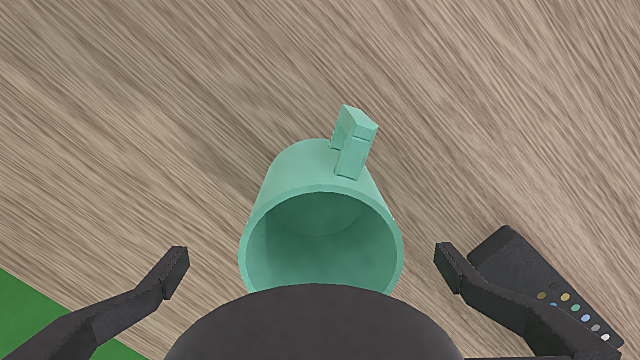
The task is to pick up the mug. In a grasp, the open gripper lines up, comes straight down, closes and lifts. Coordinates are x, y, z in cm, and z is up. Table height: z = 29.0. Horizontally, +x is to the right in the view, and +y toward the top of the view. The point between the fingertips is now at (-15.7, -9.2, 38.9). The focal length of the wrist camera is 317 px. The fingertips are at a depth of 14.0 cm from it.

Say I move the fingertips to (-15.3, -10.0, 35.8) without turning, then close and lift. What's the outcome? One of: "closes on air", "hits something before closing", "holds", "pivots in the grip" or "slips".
holds

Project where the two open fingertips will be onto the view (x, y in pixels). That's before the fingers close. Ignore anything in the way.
(219, 235) and (418, 232)

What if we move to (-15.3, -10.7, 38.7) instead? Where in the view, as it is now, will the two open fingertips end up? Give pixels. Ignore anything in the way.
(202, 279) and (435, 275)

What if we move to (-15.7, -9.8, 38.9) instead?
(191, 267) and (432, 263)

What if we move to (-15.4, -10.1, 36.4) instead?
(214, 242) and (419, 239)

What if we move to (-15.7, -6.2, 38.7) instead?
(180, 190) and (441, 187)
